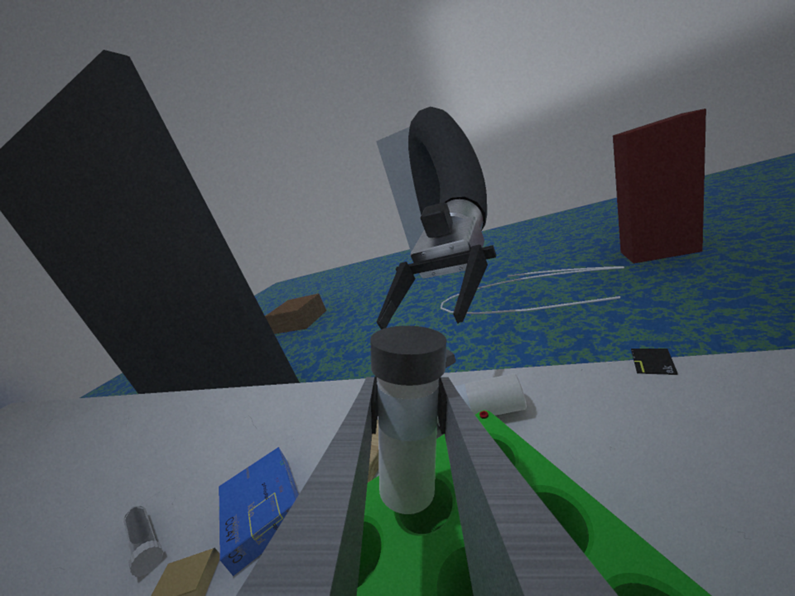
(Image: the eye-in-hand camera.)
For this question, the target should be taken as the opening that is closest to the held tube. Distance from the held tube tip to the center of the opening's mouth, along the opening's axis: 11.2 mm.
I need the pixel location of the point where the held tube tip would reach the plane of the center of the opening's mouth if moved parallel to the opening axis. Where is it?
[413, 504]

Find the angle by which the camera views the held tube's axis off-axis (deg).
43 deg

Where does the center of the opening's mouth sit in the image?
[423, 500]

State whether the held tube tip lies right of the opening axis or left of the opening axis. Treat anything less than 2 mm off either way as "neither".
Left

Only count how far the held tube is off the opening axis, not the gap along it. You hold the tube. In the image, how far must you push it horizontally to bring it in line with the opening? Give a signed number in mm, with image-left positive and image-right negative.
-5.8 mm

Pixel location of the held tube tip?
[406, 489]

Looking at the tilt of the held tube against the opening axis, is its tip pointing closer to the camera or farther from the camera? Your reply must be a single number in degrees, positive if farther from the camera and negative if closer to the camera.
0

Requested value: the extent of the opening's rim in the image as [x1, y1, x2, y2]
[397, 474, 451, 531]

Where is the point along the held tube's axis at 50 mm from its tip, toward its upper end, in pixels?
[407, 402]

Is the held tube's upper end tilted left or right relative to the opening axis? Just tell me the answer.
Right
